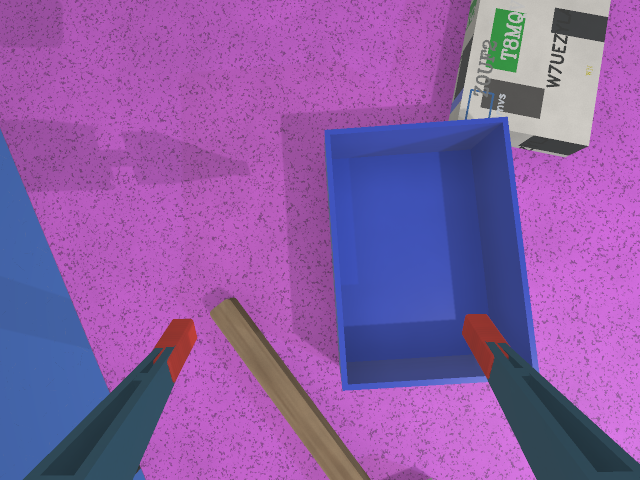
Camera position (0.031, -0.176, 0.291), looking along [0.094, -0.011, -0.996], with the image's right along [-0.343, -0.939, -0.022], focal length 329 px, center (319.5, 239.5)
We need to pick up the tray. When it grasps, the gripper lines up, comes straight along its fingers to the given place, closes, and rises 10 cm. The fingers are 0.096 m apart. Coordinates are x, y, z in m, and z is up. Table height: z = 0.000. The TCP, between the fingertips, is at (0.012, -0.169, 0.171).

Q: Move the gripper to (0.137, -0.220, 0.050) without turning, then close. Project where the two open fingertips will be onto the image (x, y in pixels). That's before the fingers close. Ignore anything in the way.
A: (270, 120) and (397, 116)

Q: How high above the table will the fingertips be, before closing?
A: 0.050 m

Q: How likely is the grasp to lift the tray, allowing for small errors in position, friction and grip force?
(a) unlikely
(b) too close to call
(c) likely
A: a

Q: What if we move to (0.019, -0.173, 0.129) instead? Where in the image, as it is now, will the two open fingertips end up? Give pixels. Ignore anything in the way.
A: (231, 296) and (428, 293)

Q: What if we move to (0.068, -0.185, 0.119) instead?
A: (230, 200) and (411, 196)

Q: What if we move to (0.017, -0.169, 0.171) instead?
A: (191, 315) and (457, 310)

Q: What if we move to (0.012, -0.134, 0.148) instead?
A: (140, 347) and (363, 343)
